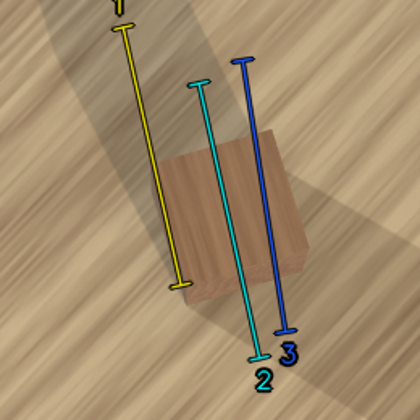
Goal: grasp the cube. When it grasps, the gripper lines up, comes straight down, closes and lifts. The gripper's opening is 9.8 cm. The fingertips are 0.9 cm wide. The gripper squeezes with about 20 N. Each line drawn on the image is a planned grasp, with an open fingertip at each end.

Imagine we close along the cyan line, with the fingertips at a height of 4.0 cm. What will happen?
It's held firmly, and lifts cleanly.
